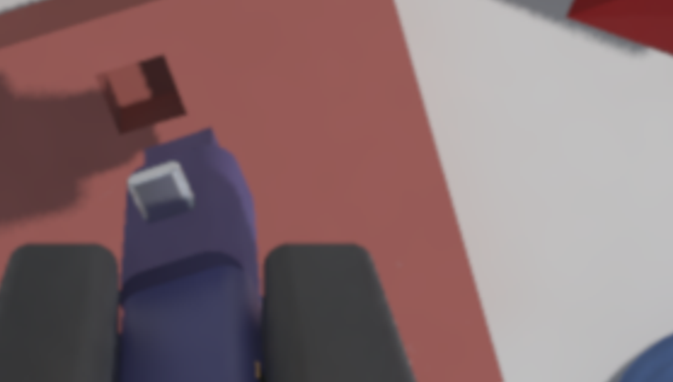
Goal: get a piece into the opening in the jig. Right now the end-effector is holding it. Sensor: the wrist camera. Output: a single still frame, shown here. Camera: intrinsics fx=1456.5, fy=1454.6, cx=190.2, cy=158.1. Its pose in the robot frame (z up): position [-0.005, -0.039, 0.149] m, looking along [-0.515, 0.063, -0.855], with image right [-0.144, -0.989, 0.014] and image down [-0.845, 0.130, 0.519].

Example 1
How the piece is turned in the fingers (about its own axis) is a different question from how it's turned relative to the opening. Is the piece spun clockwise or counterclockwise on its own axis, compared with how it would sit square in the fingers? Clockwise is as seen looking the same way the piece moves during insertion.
Counterclockwise
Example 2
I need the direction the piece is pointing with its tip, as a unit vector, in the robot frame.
[-0.03, -0.01, -1.00]
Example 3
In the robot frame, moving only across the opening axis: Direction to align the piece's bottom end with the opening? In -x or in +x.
+x
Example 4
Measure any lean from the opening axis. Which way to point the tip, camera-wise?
Toward the camera.
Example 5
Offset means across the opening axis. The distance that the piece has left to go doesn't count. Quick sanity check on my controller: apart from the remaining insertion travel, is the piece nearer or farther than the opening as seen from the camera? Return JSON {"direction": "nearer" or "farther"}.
{"direction": "farther"}
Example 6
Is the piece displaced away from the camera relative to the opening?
Yes
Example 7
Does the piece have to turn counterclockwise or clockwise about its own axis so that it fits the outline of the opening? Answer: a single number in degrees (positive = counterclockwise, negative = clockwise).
-3
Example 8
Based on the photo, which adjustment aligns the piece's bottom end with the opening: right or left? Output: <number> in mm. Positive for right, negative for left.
-5.2
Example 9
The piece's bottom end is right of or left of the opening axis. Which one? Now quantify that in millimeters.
Right, 5.2 mm
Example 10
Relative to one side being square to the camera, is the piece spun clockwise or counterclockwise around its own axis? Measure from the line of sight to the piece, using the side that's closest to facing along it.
Counterclockwise
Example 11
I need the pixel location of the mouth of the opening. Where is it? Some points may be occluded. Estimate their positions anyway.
(141, 95)
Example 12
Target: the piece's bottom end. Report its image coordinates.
(190, 165)
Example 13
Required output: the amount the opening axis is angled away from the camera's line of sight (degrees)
29°
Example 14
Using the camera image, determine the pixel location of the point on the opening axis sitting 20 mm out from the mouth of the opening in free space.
(138, 193)
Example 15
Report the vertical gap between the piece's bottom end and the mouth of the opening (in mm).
11.6 mm
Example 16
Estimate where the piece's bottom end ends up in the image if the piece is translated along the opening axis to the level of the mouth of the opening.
(189, 110)
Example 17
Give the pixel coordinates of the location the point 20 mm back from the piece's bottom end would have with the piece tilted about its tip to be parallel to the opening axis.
(193, 279)
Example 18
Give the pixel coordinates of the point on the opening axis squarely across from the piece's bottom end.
(139, 149)
